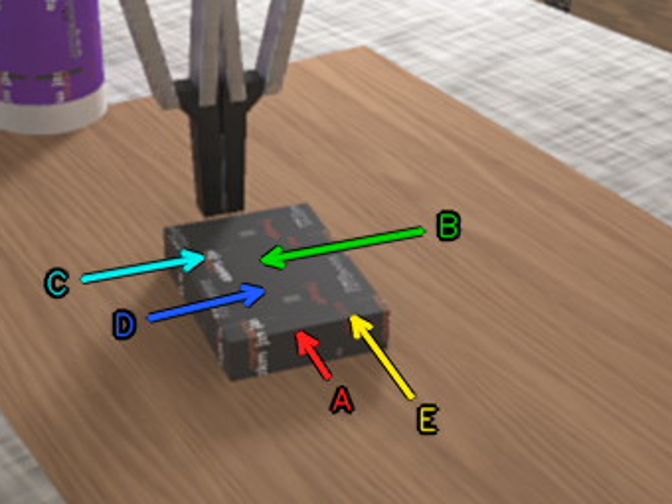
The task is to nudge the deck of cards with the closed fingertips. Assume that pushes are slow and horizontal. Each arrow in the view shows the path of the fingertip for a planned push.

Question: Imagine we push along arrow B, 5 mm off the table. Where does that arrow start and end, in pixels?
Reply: From [421, 231] to [265, 260]

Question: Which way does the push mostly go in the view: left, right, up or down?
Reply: left

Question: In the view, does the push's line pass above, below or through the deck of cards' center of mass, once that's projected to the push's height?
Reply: Above it

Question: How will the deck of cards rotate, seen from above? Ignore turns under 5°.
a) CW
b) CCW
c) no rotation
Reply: b
